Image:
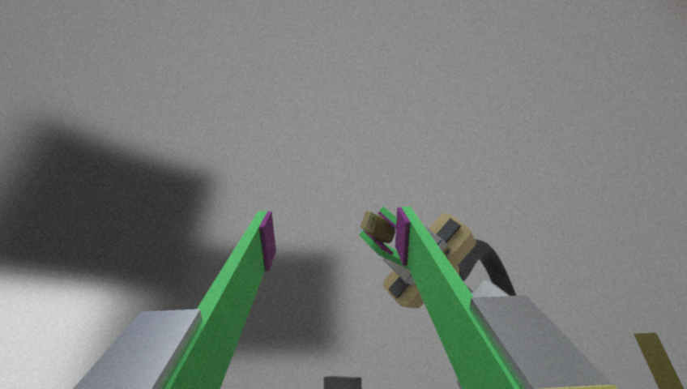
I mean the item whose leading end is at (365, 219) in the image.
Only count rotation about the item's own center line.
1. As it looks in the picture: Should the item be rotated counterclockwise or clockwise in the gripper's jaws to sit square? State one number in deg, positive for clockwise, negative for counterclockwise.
25

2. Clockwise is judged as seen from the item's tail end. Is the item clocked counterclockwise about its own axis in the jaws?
No

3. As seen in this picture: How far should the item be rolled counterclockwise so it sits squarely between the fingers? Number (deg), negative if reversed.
-25
